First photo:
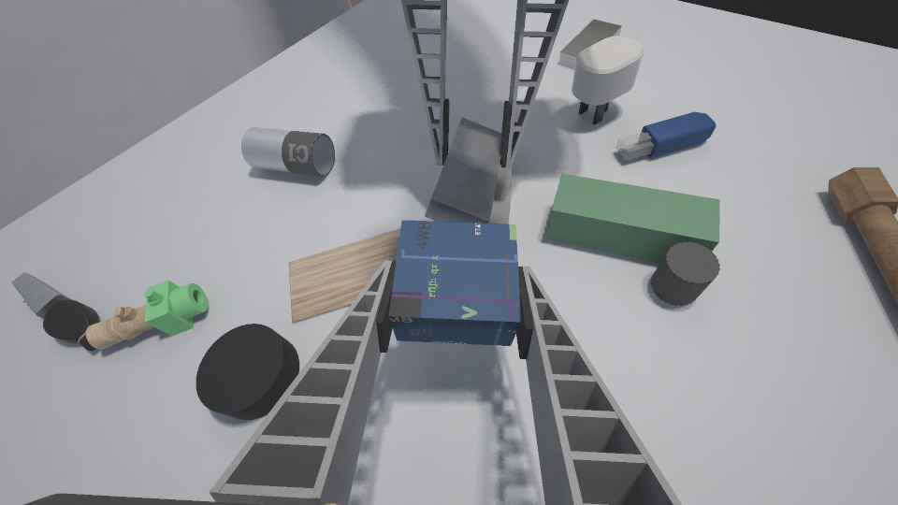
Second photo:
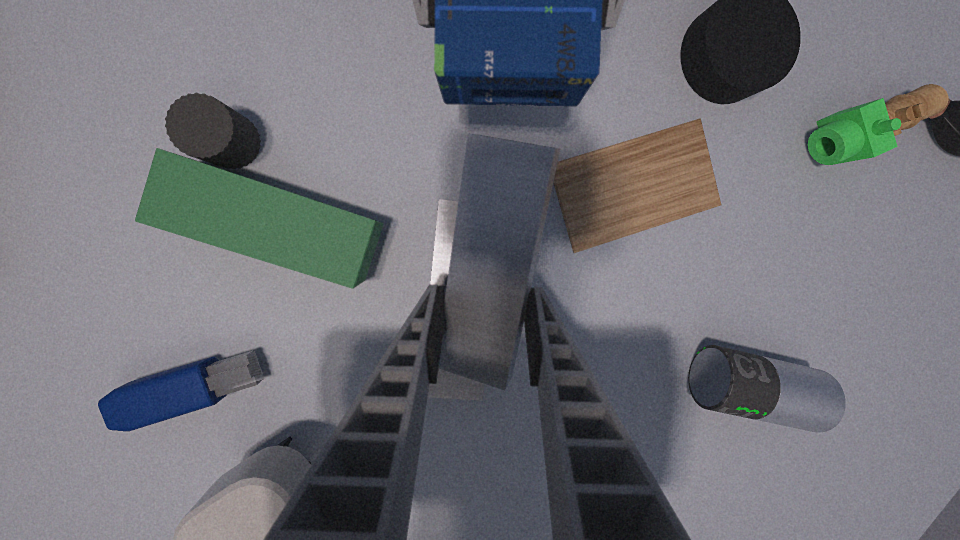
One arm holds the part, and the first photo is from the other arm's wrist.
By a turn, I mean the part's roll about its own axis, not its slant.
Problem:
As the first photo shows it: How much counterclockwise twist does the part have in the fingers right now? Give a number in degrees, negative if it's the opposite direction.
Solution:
-18

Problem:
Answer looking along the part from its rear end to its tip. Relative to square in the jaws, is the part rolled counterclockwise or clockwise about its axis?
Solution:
Counterclockwise
